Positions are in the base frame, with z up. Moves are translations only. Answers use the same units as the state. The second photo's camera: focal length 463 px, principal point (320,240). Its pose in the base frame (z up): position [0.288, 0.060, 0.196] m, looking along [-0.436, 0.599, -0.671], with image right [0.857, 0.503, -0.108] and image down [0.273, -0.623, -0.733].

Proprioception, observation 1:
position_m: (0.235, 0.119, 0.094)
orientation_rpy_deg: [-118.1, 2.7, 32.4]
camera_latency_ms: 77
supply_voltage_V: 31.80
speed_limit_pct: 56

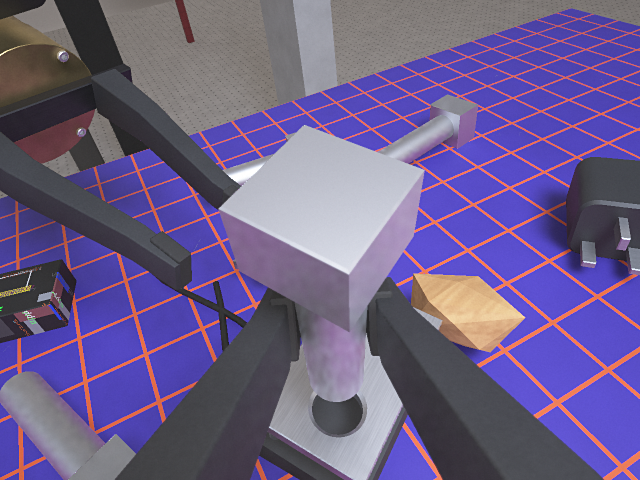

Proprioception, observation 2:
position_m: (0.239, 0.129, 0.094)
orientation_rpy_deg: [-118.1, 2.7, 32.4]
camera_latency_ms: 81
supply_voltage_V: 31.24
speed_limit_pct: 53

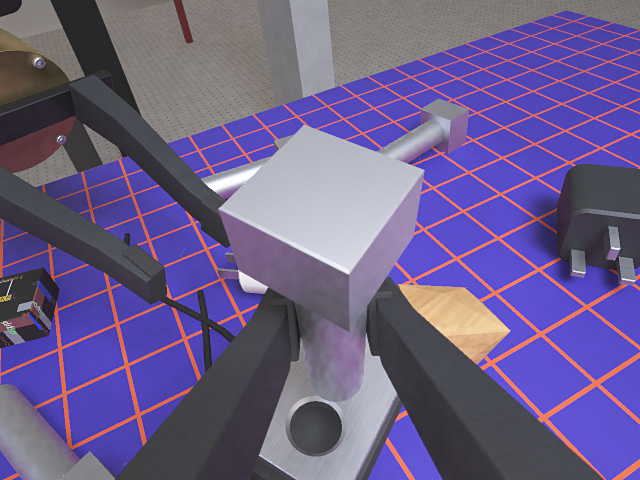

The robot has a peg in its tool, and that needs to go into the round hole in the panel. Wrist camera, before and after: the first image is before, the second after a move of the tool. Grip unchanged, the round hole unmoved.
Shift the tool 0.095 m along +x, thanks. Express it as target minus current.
(0.095, 0.000, 0.000)
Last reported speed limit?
53%
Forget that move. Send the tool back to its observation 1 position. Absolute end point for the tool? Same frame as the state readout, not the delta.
(0.235, 0.119, 0.094)
